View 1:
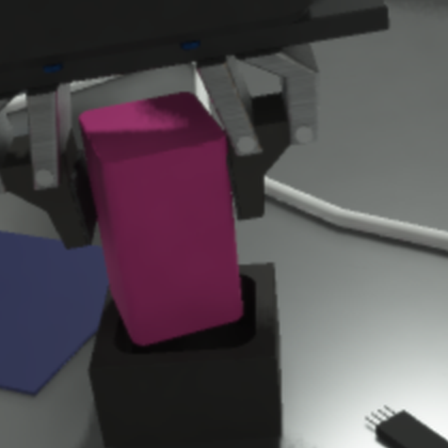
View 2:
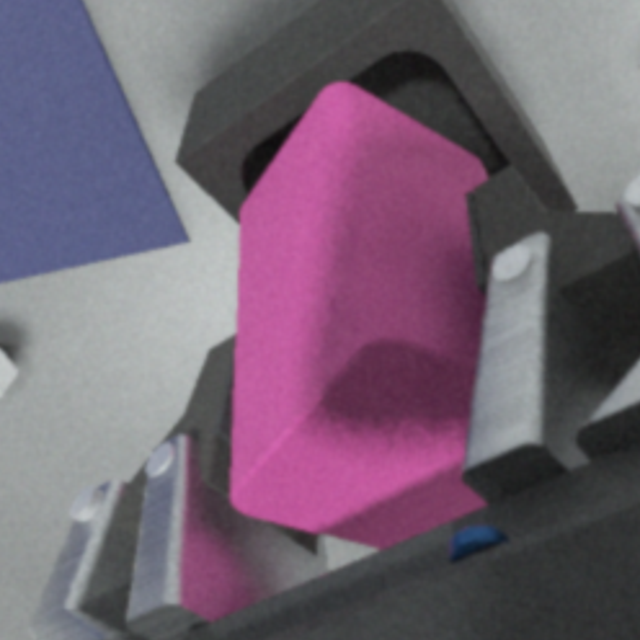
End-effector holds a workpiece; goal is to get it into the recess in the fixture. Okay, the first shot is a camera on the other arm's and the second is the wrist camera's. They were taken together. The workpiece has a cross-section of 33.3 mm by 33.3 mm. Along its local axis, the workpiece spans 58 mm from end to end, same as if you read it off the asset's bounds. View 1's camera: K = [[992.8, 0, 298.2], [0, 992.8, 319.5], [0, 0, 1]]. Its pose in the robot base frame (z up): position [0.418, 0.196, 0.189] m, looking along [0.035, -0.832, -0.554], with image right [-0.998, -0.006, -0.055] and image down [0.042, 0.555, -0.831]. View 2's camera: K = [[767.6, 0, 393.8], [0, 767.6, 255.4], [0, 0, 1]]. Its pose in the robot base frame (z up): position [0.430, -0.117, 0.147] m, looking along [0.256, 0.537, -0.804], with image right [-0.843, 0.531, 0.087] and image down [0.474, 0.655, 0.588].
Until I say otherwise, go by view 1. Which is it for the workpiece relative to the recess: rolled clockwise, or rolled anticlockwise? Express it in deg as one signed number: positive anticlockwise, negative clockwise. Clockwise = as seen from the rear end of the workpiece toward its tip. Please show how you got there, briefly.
Across its tip, its midline runs from (122, 316) to (226, 289)
Matched to the recess, that would run from (121, 305) to (229, 299)
So it's rolled about 20° anticlockwise
Final answer: 20
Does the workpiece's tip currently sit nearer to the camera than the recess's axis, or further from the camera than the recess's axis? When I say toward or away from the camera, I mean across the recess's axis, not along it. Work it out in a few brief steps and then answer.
View 1: tip at (175, 302), recess at (187, 311)
View 2: tip at (361, 192), recess at (386, 187)
Let g be the gap along the axis, d the offset away from view 1's camera, and s the offset to the right in view 1
s ≈ -3.2 mm
In view 1 it looks 3.2 mm out along the axis: 0.84 g + 0.54 d = 3.2
In view 2 it looks 0.3 mm out along the axis: 0.52 g - 0.7 d - 0.5 s = 0.3
Solving: g = 1.8 mm, d = 3.2 mm
Final answer: further
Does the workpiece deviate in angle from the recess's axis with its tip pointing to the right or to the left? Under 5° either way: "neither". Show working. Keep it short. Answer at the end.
Tip at (175, 302)
50 mm back along its center line: (154, 153)
If it were straight, that would be at (152, 147)
The difference has a component of 1.1 px to the right
At about 3.72 px/mm, that's 1.1 / 3.72 = 0.3 mm
Its rear end leans asin(0.3 / 50) = 0° that way
Final answer: neither
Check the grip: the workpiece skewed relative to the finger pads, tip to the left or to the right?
left
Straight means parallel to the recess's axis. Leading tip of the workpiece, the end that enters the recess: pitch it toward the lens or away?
Toward the lens
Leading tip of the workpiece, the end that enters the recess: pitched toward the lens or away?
Away
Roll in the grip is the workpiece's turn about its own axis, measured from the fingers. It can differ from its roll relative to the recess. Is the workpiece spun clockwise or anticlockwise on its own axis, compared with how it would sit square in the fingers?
anticlockwise
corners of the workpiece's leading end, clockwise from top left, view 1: (109, 287), (210, 262), (244, 318), (136, 347)
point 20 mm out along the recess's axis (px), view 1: (179, 253)
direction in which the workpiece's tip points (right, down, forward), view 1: [0.04, 0.79, 0.61]
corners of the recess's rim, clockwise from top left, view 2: (221, 168), (418, 31), (539, 205), (361, 310)
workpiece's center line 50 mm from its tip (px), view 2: (402, 412)
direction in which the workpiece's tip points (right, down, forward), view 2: [-0.14, -0.62, 0.77]
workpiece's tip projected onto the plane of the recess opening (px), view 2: (361, 187)
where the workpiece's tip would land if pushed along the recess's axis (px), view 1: (176, 307)
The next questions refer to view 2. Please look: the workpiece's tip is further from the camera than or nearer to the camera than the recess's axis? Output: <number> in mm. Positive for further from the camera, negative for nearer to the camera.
-0.6
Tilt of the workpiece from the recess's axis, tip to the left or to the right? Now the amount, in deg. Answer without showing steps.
left, 3°
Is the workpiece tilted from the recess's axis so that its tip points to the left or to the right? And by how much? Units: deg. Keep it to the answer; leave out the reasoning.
left, 3°
